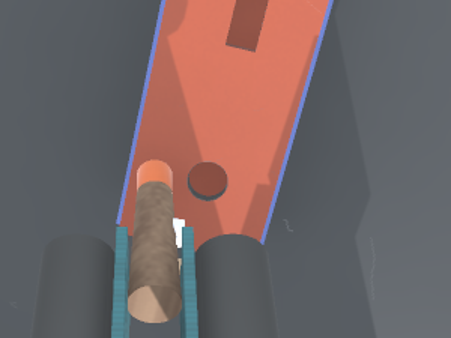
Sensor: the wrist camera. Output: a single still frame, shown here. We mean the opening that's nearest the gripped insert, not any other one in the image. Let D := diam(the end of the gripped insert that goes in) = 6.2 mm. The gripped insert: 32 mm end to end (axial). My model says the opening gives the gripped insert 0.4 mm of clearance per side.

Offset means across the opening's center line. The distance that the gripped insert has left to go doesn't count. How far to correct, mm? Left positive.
-9.4 mm
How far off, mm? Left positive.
9.4 mm
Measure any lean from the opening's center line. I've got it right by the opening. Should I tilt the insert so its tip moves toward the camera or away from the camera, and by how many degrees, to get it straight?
Tip away from the camera, 19.4°
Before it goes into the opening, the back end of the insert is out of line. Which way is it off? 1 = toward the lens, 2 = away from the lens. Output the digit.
2
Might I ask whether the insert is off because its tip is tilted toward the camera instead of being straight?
Yes
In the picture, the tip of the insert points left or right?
left
